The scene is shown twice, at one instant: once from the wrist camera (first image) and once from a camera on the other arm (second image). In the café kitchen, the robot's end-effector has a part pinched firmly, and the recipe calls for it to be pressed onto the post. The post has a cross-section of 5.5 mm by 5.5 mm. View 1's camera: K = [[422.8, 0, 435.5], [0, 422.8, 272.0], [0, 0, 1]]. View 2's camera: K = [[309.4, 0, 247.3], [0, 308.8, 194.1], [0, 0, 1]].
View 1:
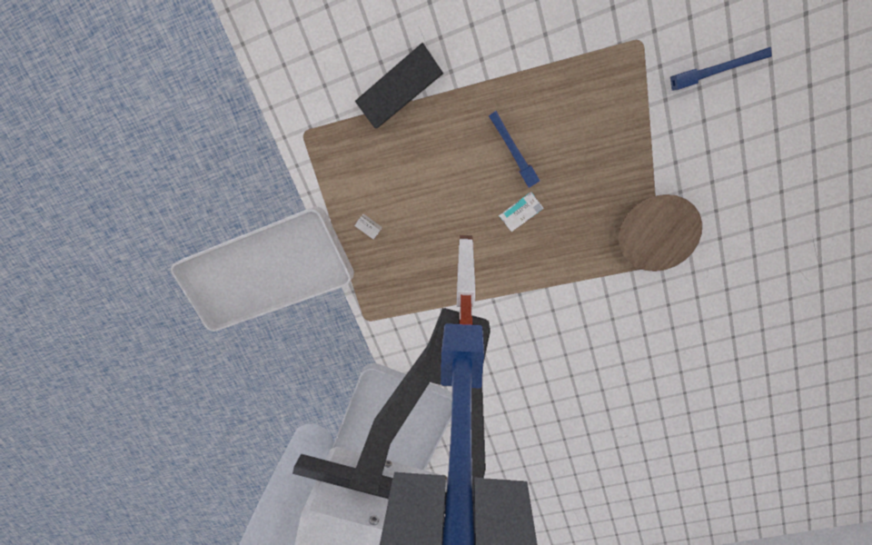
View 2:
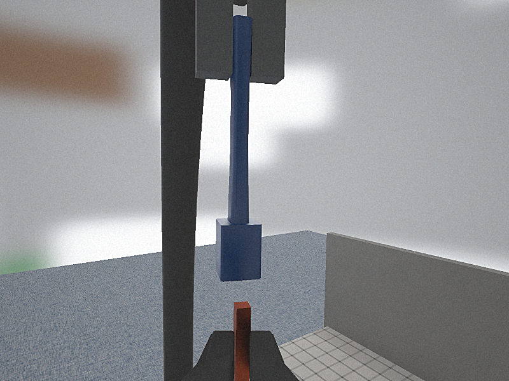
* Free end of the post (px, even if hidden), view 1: (465, 335)
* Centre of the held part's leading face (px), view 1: (462, 340)
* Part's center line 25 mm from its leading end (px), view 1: (461, 376)
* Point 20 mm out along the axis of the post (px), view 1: (465, 360)
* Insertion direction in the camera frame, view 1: [0.07, -0.35, 0.94]
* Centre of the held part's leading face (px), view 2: (237, 273)
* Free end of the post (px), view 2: (242, 304)
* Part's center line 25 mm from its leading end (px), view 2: (238, 210)
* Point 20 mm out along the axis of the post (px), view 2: (243, 253)
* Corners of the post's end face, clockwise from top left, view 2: (233, 302), (247, 301), (251, 307), (236, 308)
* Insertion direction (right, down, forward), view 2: [-0.02, 1.00, 0.08]
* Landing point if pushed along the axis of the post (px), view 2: (236, 301)
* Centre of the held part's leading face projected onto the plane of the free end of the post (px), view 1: (462, 328)
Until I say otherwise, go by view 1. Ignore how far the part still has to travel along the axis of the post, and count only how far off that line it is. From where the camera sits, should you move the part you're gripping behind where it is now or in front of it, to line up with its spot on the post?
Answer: Behind
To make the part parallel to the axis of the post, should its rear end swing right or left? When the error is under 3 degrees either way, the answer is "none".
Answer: none
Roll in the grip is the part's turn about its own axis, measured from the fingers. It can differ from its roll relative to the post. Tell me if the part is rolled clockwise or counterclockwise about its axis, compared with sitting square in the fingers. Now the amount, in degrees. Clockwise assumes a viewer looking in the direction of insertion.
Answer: 0 degrees
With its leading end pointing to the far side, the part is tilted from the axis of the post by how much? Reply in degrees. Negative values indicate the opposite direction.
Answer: 0
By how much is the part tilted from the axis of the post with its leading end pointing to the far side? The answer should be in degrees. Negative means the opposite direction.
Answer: 0
